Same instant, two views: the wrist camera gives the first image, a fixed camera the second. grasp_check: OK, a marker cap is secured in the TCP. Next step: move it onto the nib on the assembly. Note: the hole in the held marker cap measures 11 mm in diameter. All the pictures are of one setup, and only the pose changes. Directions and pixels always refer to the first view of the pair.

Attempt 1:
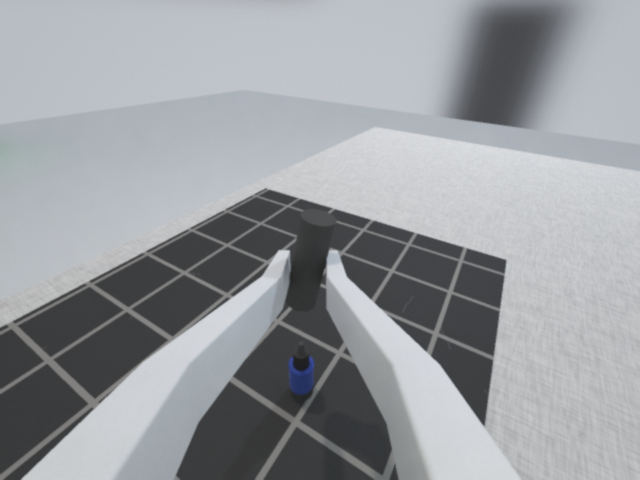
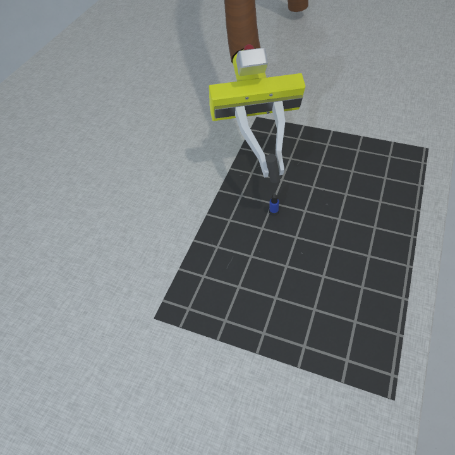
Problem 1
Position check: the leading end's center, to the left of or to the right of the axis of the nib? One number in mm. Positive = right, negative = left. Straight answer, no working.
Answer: 0.0
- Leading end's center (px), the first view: (300, 301)
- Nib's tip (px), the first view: (301, 343)
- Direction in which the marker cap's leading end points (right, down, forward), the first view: [-0.19, 0.85, 0.49]
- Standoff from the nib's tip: 29.9 mm

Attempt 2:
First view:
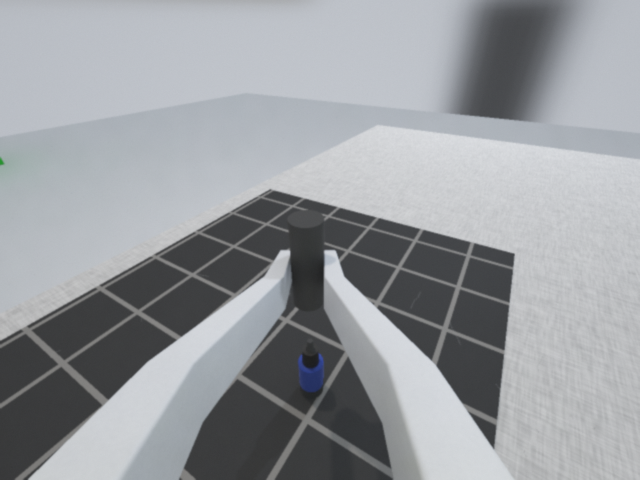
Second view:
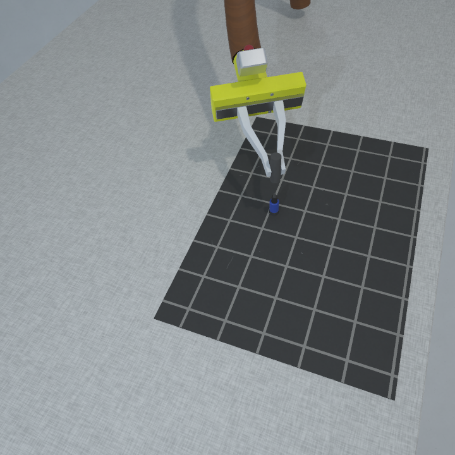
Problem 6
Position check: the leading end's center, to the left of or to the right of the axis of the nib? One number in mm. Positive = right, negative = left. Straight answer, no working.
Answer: 0.0
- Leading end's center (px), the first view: (308, 300)
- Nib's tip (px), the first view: (310, 340)
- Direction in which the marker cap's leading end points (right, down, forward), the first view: [0.00, 0.83, 0.55]
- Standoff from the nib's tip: 28.5 mm

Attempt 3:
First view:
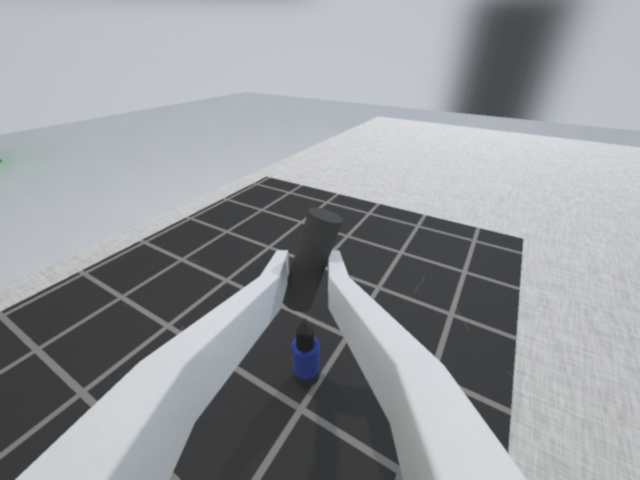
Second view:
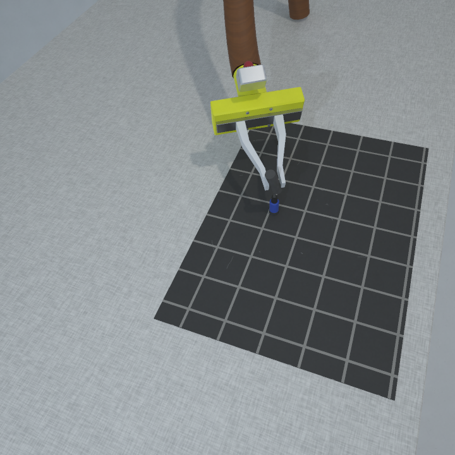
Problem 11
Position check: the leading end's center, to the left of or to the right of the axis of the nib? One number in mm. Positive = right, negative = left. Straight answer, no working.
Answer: -3.1
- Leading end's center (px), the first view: (296, 301)
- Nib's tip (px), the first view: (304, 320)
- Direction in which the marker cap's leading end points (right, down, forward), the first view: [-0.30, 0.87, 0.39]
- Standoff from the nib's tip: 9.8 mm

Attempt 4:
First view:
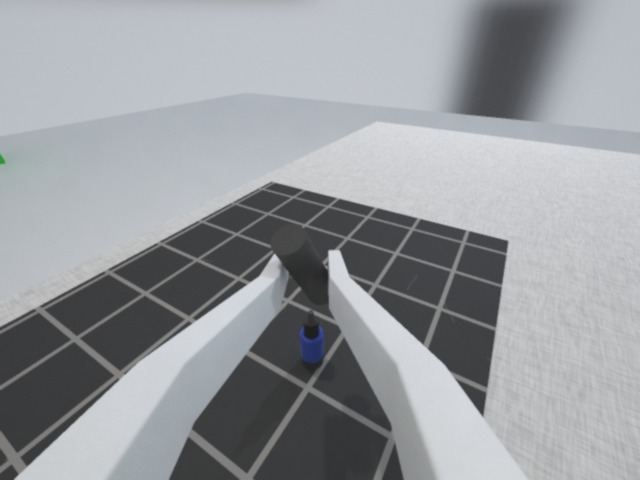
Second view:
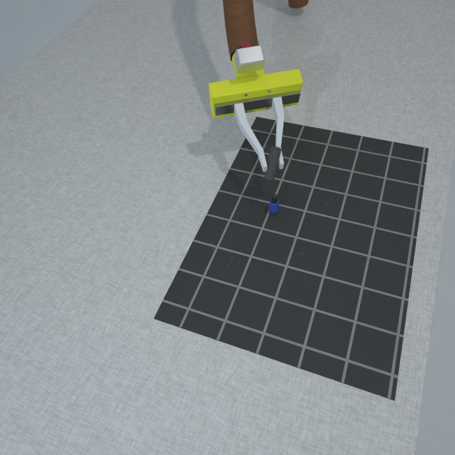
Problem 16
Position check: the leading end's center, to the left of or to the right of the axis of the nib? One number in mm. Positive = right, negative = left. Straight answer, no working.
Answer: 5.8
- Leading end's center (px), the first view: (321, 291)
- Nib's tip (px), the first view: (310, 311)
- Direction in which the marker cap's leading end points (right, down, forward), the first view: [0.29, 0.57, 0.76]
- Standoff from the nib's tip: 23.8 mm
